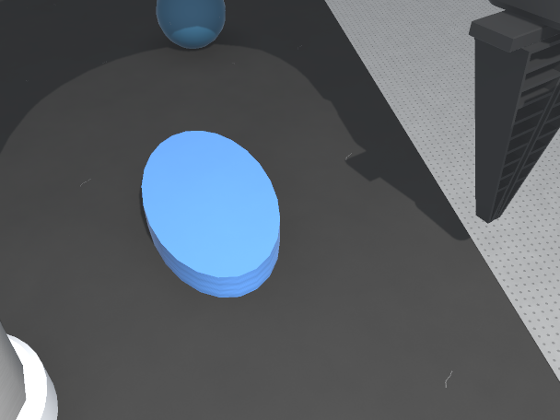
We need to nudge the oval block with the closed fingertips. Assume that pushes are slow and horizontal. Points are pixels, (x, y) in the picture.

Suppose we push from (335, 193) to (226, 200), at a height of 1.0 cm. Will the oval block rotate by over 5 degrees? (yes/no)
no
